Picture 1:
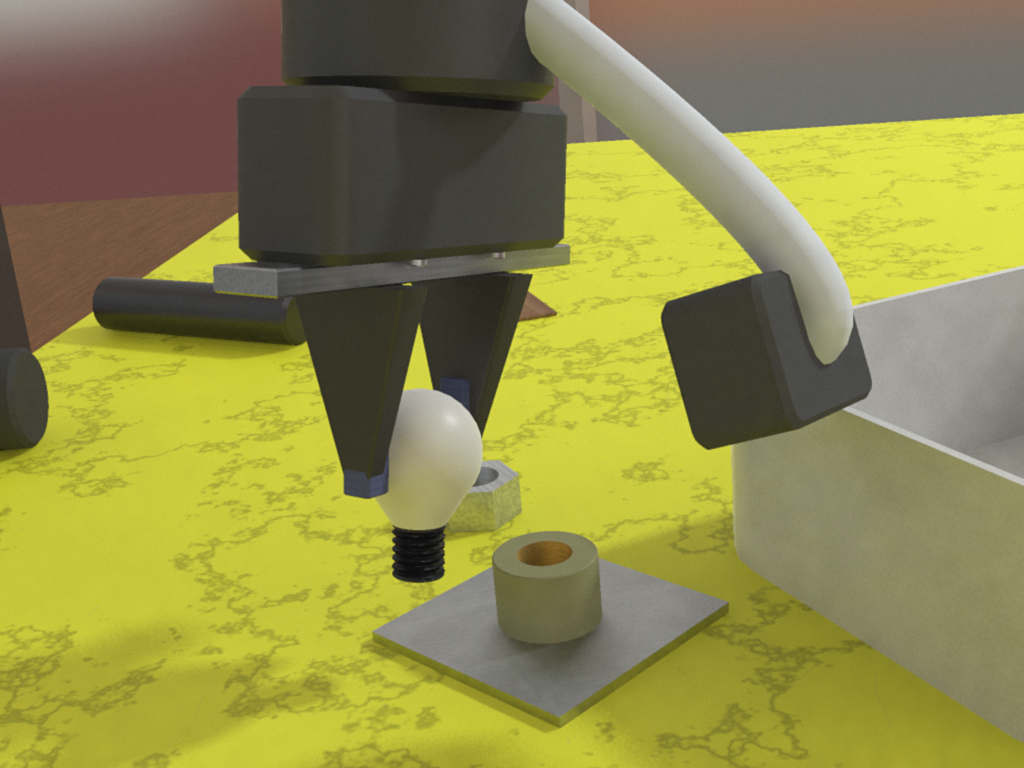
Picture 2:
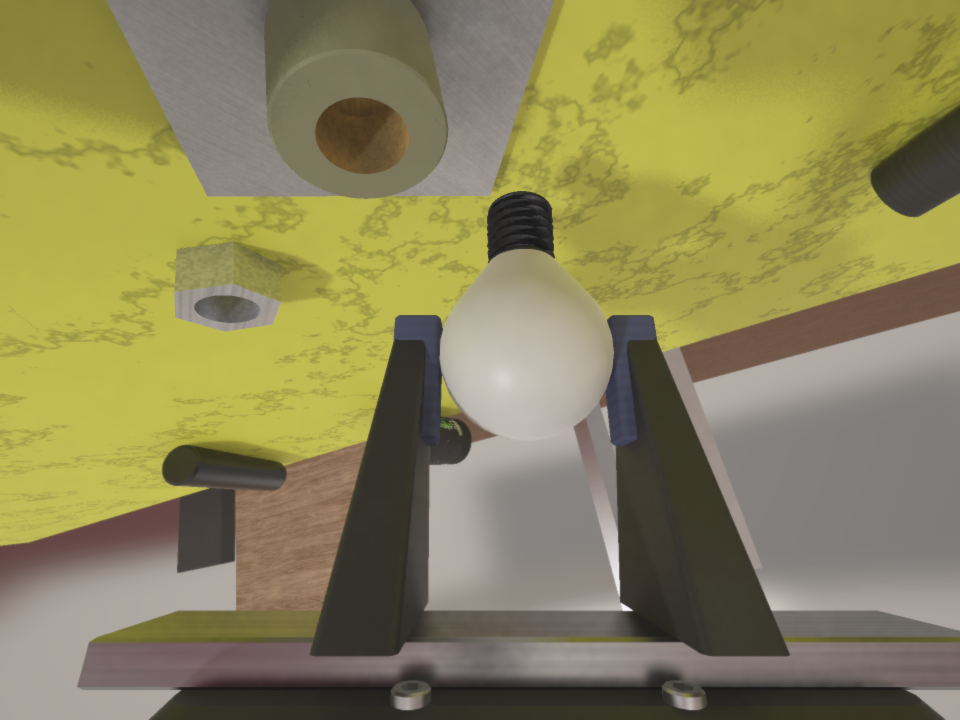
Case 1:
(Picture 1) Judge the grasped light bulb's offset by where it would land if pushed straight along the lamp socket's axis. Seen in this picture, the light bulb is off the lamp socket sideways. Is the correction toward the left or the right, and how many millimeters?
Toward the right, 33.3 mm
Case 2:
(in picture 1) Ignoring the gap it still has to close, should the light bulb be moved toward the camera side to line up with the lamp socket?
No
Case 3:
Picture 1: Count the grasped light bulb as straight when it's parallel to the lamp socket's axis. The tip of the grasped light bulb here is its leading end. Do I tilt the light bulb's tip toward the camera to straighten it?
No.
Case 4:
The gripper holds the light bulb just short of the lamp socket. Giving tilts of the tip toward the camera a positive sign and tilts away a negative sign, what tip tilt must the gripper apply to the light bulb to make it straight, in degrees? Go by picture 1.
-9°
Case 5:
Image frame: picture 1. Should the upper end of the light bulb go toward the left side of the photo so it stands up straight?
Yes
